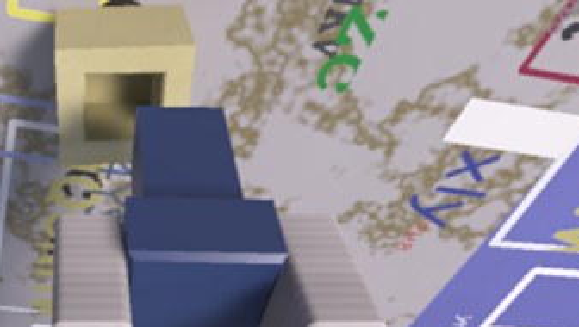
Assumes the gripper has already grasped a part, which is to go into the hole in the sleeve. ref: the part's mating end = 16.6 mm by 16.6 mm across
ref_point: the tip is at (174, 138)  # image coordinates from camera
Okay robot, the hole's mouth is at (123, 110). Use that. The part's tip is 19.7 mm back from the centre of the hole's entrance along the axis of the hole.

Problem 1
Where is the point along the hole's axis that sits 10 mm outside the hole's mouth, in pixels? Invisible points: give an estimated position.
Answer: (125, 133)
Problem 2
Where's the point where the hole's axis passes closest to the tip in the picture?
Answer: (128, 159)
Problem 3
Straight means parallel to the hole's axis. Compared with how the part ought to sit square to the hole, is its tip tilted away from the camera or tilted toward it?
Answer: Toward it
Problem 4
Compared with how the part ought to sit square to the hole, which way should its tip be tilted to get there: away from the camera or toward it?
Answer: Away from the camera
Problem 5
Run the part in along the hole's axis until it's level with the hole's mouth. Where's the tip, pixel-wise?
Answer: (163, 90)
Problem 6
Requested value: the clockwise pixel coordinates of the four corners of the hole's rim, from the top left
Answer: (85, 76), (163, 74), (157, 141), (86, 143)
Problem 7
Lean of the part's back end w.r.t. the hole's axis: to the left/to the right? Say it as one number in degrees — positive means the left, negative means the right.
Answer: 3
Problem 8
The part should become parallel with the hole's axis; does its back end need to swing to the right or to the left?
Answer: right
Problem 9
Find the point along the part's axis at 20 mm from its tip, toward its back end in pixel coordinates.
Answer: (182, 206)
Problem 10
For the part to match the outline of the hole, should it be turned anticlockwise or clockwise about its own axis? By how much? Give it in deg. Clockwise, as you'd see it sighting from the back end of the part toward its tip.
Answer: 2 deg anticlockwise
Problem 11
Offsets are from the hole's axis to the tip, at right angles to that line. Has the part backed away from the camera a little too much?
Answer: No
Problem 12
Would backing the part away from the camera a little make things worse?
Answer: No
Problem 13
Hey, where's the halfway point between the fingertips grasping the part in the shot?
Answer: (187, 257)
